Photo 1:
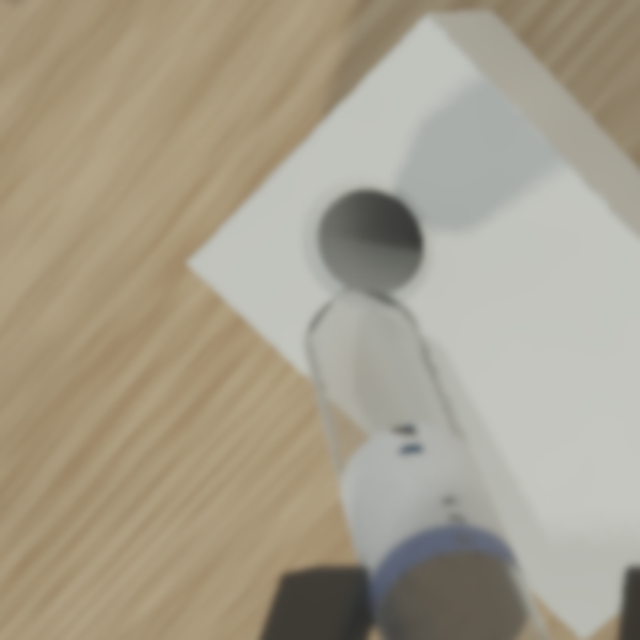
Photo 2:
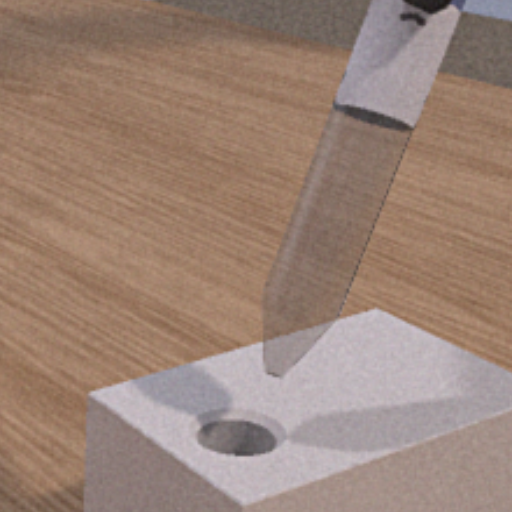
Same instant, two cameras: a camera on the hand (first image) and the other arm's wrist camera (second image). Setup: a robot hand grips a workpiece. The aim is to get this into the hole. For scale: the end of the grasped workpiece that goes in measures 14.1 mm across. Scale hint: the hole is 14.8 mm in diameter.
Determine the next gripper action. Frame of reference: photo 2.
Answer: Swing the workpiece's back end 14° to the left and 22° toward the viewer, pivoting on its tip. Shift the workpiece 5.1 mm to the left. Then guide it straight in.
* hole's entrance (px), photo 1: (367, 244)
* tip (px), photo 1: (349, 300)
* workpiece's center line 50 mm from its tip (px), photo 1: (419, 508)
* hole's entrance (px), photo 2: (237, 431)
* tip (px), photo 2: (273, 374)
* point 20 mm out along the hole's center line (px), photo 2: (248, 331)
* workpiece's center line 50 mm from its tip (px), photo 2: (384, 88)
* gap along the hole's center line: 12.1 mm
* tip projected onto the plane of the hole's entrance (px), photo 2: (265, 433)
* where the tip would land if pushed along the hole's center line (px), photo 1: (372, 282)
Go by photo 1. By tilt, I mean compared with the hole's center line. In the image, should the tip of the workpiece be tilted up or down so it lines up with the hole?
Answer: down
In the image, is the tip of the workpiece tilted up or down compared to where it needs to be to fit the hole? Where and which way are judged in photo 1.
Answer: up
